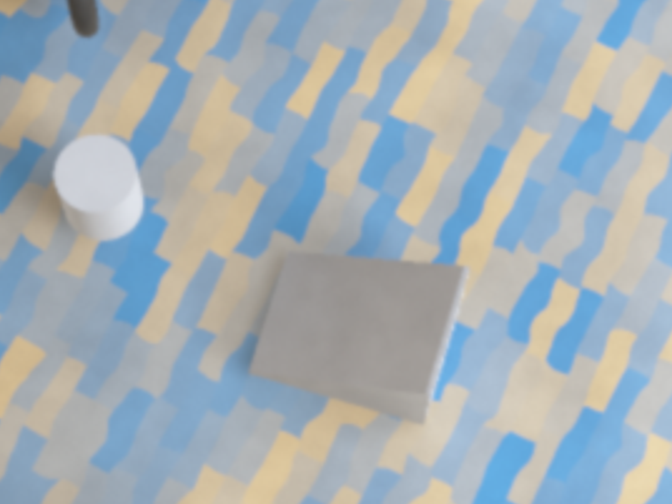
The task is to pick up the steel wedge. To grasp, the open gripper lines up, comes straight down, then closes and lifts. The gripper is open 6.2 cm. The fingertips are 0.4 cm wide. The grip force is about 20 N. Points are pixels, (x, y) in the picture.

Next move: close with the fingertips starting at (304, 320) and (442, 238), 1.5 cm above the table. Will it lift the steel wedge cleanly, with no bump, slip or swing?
No
